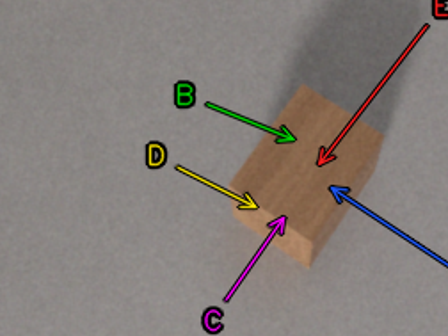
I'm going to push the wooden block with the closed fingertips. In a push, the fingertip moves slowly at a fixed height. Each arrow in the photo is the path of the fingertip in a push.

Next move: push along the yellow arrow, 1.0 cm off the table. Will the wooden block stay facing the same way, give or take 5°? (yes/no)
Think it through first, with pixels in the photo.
The push goes from (177, 167) to (255, 207).
In the photo, it goes mostly right.
The center of mass is at (305, 177). Projected to the push's height, it's at (305, 183).
The push's line passes below the center of mass.
Pushing right, below the center of mass, turns it counterclockwise.
Answer: no
